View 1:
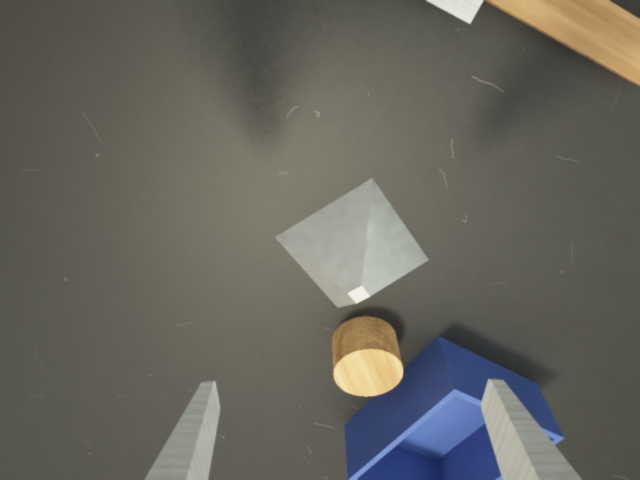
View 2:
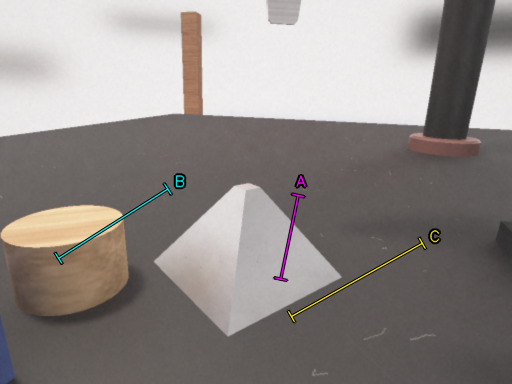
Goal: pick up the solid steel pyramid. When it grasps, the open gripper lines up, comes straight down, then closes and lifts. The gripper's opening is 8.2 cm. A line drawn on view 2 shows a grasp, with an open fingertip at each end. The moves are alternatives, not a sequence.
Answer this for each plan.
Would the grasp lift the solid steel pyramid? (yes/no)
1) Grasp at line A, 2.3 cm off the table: no
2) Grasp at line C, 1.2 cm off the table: no
